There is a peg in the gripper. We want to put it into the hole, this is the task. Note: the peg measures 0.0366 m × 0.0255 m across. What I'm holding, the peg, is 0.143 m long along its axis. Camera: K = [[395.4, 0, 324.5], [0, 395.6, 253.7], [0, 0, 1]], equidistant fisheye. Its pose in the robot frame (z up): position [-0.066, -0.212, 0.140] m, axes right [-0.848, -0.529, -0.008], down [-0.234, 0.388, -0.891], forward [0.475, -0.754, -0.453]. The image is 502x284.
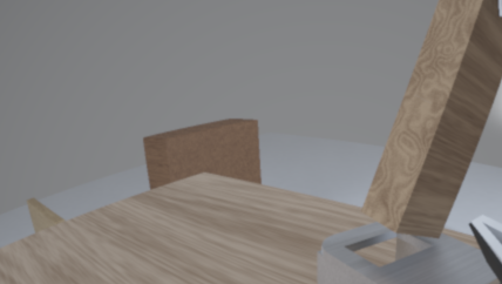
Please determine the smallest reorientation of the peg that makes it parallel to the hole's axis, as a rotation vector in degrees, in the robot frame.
[-16, 13, 0]

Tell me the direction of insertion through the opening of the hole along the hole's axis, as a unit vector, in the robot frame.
[0.00, 0.00, -1.00]

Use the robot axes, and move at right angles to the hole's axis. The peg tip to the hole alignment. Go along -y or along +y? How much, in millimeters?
+y, 8.1 mm

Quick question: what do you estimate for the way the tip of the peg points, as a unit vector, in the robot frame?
[0.22, 0.27, -0.94]

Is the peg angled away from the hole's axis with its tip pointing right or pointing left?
left

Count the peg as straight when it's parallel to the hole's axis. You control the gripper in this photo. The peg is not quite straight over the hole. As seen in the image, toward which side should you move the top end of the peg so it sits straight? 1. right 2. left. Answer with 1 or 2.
2

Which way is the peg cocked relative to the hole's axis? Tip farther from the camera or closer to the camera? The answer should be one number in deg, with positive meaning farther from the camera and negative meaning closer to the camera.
-11

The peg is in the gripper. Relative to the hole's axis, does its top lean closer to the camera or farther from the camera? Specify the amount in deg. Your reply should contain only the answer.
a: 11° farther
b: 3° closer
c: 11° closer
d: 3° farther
a

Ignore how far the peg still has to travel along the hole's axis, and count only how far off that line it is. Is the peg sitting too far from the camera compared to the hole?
Yes

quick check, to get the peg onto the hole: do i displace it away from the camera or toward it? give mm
toward the camera, 6.6 mm

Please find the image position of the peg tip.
(401, 225)

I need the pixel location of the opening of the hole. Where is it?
(389, 246)

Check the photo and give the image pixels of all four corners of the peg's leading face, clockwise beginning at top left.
(360, 211), (405, 219), (439, 238), (395, 233)

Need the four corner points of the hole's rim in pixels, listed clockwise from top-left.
(343, 246), (397, 229), (433, 245), (379, 267)

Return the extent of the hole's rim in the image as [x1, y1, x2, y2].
[343, 229, 433, 267]

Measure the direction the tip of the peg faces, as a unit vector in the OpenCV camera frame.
[-0.33, 0.89, 0.32]

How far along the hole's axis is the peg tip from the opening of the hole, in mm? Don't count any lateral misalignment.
9.1 mm

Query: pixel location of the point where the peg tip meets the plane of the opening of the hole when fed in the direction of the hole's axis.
(399, 241)
